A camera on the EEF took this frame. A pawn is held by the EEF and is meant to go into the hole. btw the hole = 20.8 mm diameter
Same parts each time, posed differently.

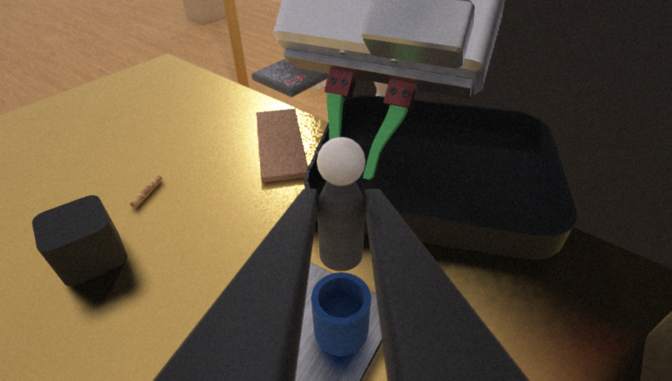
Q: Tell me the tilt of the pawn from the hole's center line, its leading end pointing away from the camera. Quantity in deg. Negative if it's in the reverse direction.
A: 0

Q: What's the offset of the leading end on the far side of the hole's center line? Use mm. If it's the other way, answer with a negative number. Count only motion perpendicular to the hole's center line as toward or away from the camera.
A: 0.0
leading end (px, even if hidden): (341, 254)

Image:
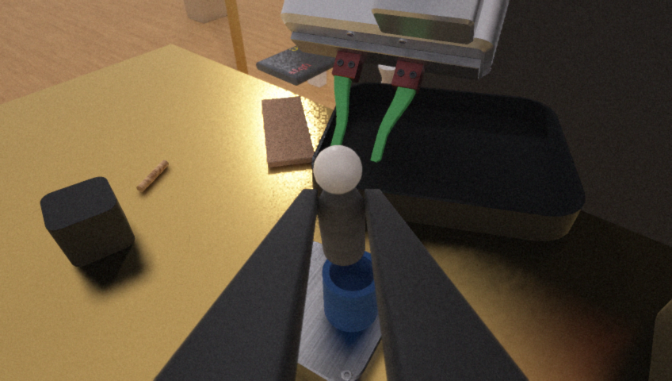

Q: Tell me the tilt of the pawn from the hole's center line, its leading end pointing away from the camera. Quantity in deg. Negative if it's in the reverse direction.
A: 8

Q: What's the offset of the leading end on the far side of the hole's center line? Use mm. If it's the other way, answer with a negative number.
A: -3.5
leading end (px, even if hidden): (344, 247)

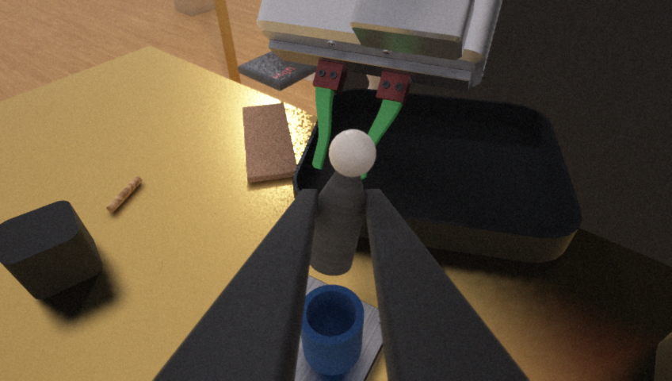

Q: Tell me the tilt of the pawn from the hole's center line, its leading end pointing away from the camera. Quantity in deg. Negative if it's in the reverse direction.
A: -12

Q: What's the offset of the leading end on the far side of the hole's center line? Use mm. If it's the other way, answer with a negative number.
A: 8.7
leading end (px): (329, 261)

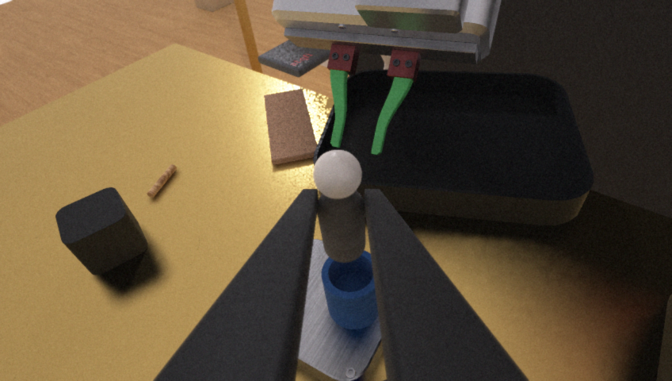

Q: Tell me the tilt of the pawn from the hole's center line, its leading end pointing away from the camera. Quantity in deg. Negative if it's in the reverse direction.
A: 10

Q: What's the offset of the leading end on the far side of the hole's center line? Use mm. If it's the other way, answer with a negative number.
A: -1.6
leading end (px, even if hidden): (344, 243)

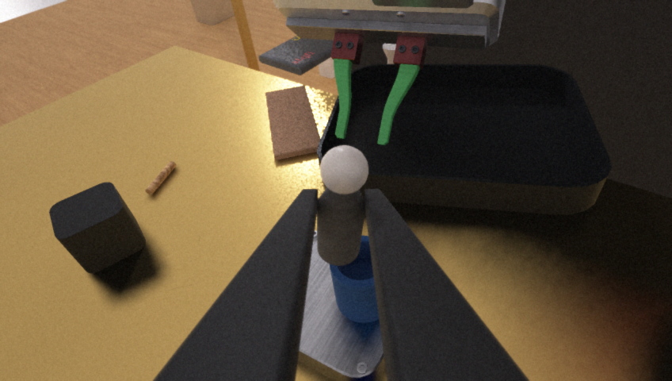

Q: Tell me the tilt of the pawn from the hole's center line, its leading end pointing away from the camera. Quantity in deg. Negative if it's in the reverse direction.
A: 8

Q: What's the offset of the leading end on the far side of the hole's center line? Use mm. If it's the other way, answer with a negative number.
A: -0.5
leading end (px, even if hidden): (338, 247)

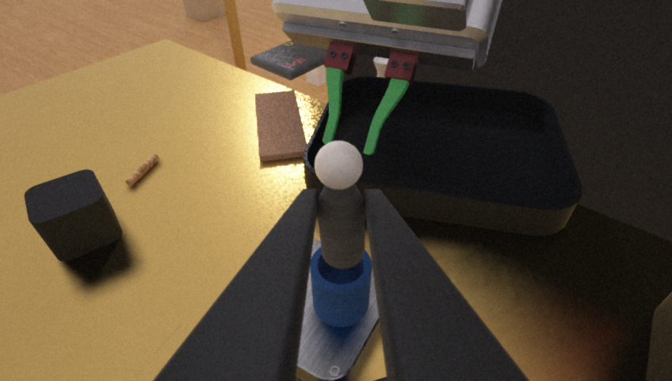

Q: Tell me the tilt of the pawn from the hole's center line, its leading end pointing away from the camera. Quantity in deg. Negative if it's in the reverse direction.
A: 4

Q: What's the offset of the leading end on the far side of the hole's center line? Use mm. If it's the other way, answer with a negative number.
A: -4.5
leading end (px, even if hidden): (343, 251)

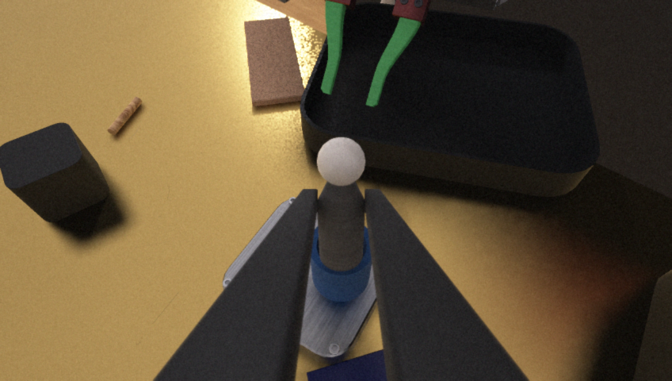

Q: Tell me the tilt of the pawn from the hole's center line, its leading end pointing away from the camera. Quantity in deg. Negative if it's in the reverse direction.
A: -12

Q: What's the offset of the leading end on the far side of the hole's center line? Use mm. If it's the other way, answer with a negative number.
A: -5.5
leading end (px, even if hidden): (341, 254)
